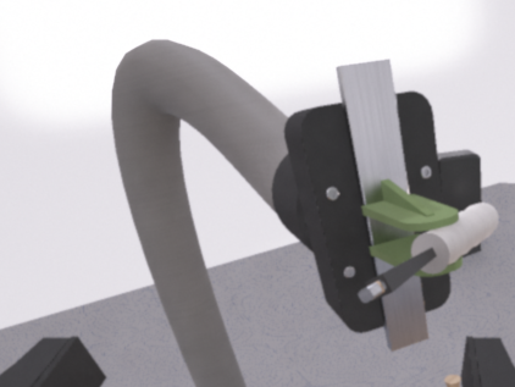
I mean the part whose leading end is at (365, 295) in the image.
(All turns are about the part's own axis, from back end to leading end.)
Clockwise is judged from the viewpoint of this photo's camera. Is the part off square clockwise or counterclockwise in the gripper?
counterclockwise

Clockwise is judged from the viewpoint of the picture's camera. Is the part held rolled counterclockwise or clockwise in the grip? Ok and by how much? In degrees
counterclockwise, 25 deg

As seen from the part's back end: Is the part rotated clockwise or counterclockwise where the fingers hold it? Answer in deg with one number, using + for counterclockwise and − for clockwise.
-25

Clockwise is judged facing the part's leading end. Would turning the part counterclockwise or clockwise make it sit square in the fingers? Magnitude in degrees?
clockwise, 25 deg
